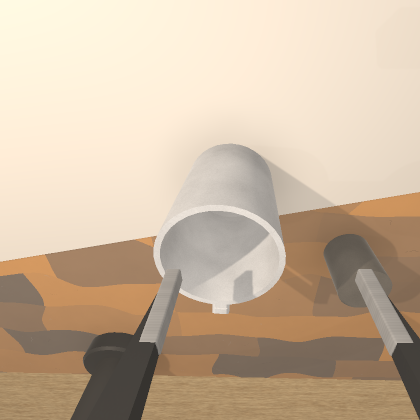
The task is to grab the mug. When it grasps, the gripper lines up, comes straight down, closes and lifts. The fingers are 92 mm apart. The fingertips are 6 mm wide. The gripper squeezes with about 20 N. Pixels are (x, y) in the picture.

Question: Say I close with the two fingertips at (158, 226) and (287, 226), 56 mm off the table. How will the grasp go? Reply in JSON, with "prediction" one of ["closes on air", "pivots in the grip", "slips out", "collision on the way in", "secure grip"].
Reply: {"prediction": "secure grip"}
